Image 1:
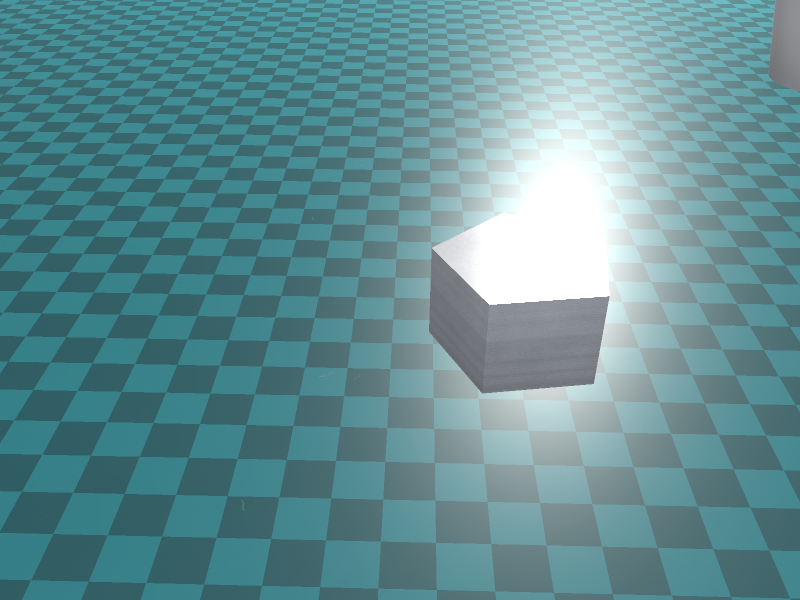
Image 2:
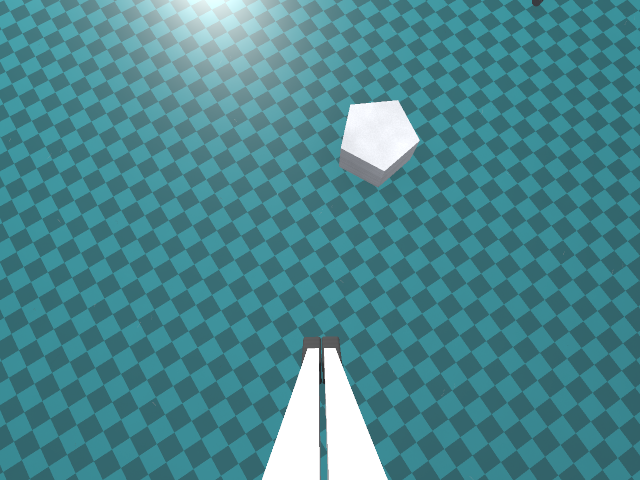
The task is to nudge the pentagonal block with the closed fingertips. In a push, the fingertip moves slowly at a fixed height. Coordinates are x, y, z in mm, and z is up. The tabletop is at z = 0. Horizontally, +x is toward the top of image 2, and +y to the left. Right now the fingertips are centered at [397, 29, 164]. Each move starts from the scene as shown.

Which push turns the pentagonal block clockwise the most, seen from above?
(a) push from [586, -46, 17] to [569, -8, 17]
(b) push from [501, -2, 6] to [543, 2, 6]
(b)

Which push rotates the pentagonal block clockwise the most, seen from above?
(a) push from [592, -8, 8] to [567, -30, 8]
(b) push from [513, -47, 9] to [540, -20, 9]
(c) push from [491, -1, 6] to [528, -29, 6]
(a)

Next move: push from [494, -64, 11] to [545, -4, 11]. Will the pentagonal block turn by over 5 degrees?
Yes.
